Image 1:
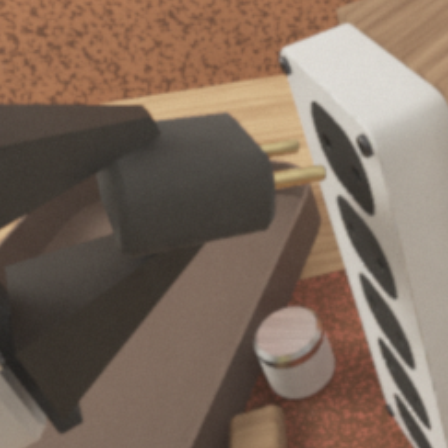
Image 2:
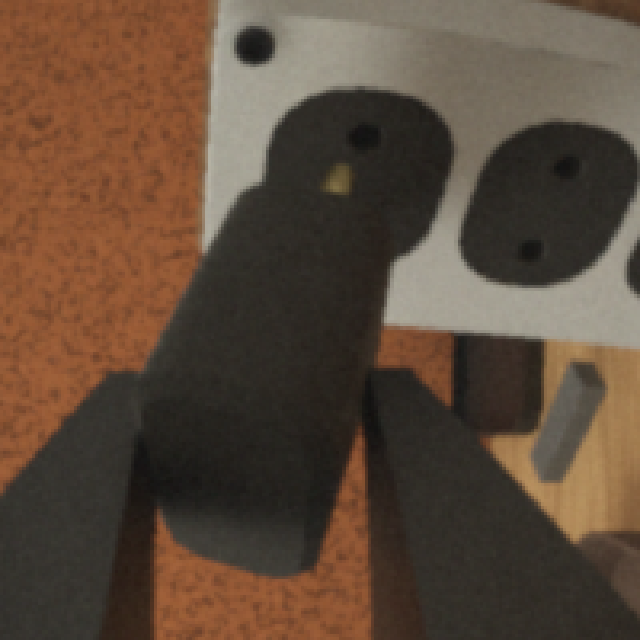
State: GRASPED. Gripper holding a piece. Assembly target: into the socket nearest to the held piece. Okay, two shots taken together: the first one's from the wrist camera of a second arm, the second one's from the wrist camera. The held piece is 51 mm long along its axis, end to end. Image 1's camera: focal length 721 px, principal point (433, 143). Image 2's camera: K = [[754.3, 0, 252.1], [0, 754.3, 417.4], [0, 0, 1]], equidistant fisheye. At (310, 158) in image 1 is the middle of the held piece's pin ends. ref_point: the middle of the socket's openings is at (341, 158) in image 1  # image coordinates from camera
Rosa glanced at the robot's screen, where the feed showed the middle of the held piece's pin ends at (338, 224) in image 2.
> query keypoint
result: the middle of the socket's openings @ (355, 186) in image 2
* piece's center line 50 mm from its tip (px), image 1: (110, 189)
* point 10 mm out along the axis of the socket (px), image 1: (308, 173)
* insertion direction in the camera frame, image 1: [0.85, -0.40, 0.35]
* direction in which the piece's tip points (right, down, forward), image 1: [0.86, -0.14, 0.50]
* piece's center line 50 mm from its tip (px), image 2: (231, 495)
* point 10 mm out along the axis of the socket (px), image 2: (361, 226)
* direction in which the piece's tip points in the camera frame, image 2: [0.31, -0.77, 0.55]
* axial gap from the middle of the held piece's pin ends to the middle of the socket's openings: 8 mm
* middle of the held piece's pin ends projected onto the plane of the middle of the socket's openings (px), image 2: (334, 193)
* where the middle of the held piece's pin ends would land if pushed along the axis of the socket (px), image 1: (336, 146)

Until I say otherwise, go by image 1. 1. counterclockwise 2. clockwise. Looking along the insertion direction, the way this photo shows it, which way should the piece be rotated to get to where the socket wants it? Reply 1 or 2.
2

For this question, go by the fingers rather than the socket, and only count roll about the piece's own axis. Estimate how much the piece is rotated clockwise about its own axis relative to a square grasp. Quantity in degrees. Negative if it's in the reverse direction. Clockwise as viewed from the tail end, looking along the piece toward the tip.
0

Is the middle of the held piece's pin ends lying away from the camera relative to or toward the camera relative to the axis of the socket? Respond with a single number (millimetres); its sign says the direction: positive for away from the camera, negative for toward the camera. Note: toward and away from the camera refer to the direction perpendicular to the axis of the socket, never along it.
-1

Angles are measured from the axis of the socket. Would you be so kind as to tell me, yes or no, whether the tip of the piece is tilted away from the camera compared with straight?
Yes

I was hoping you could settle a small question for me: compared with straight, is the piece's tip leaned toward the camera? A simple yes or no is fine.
No

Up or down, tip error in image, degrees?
Down 15°

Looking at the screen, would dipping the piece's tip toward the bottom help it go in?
No

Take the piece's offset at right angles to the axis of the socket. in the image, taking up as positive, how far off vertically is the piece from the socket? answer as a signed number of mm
+4 mm

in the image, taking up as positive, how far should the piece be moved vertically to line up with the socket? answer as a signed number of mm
-4 mm
